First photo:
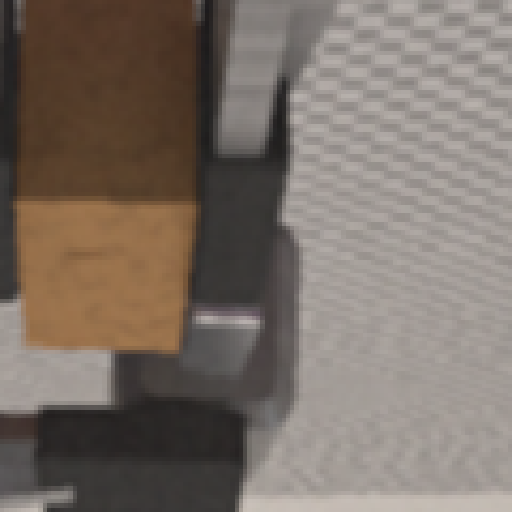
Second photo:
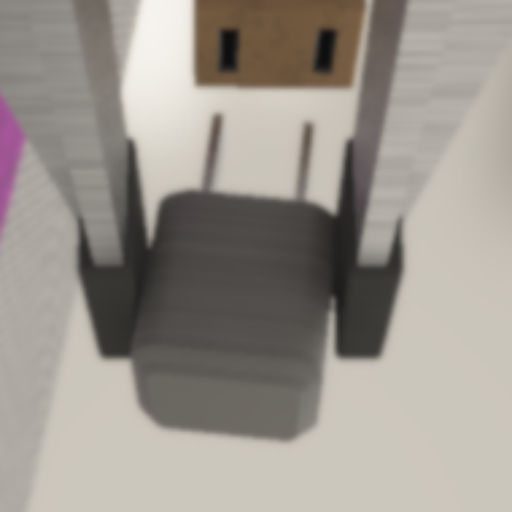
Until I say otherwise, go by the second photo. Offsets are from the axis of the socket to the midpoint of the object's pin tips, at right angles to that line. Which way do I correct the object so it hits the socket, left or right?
right

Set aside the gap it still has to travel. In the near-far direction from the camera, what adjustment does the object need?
Move it nearer the camera.

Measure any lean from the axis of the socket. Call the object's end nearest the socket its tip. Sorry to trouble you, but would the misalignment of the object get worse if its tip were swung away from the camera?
Yes

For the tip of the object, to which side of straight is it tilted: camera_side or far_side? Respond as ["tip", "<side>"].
["tip", "far_side"]

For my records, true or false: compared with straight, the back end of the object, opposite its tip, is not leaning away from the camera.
True

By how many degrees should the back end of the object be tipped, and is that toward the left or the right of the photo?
8°, toward the right.

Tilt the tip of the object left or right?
Left

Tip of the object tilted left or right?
Right
